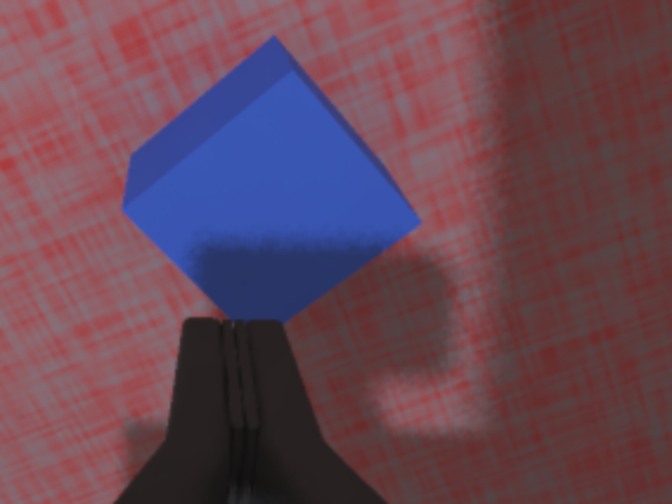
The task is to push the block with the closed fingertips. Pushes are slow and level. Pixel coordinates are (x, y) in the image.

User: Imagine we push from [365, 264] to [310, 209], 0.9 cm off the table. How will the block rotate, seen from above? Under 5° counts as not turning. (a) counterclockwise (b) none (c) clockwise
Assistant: b
